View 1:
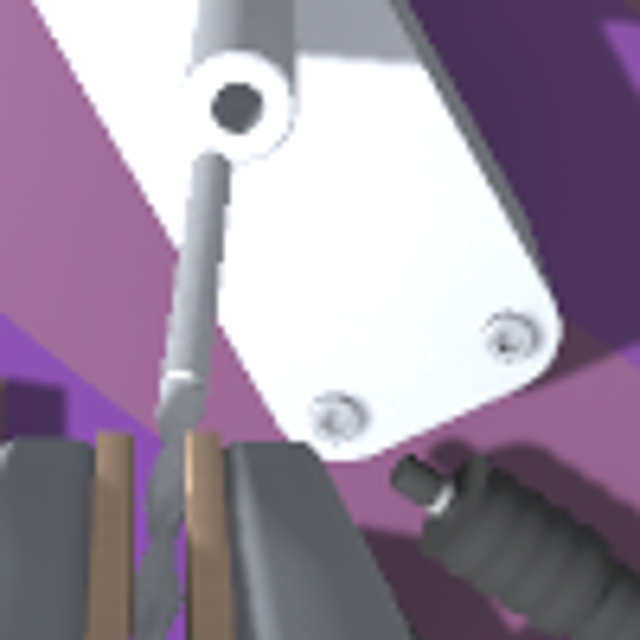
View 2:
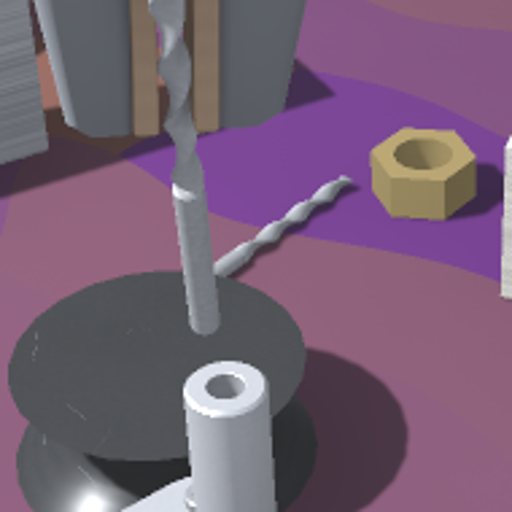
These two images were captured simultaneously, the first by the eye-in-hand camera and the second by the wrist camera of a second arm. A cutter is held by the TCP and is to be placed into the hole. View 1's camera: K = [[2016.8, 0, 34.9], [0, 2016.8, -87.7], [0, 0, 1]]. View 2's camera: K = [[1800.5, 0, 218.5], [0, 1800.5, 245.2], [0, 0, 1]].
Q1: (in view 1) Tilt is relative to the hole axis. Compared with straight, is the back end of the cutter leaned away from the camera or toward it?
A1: Away from the camera

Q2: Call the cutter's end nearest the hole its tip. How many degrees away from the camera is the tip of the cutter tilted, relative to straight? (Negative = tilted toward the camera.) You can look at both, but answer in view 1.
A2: -19.0°

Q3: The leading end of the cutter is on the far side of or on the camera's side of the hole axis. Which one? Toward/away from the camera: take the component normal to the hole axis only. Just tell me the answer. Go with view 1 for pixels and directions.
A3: Far side

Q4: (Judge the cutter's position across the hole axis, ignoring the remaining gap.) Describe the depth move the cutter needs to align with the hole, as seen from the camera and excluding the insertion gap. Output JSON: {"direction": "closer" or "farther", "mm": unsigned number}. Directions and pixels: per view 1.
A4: {"direction": "closer", "mm": 1.5}

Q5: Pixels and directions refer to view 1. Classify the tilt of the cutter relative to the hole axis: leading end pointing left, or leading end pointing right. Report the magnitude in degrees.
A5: 0.8 deg right
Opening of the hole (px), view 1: (238, 108)
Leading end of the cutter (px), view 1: (212, 165)
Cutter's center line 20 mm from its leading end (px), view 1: (189, 350)
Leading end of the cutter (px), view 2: (205, 324)
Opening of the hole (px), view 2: (225, 385)
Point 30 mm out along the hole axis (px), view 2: (206, 151)
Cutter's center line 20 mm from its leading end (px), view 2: (191, 210)
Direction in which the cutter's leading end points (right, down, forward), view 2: [0.06, 0.58, 0.81]
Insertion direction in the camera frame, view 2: [0.06, 0.81, 0.58]
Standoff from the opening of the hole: 9.8 mm
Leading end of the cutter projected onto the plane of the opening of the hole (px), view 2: (211, 396)
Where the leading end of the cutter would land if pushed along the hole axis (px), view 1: (217, 124)
